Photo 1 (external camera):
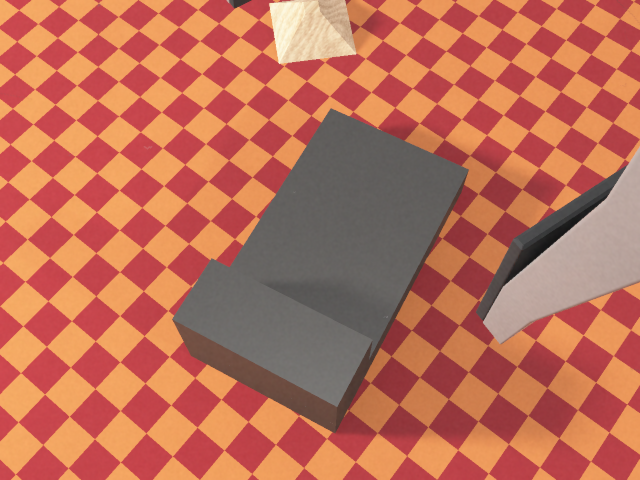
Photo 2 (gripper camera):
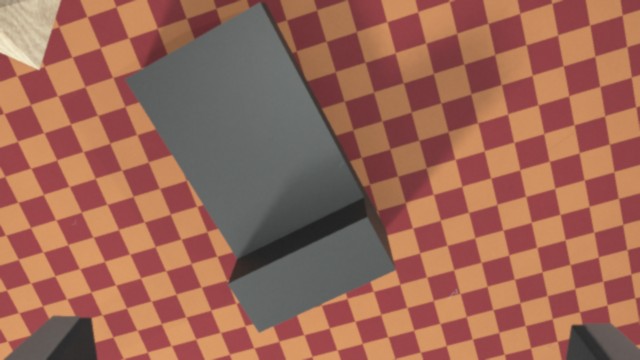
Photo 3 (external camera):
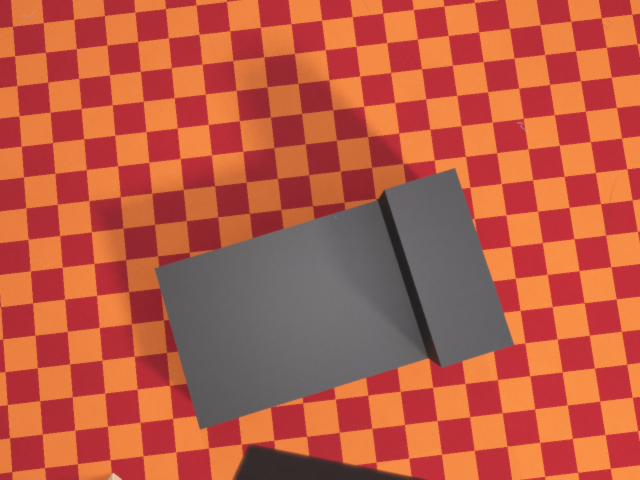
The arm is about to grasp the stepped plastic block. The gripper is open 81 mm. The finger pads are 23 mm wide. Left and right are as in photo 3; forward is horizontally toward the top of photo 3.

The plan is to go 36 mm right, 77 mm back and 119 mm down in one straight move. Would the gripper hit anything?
Yes
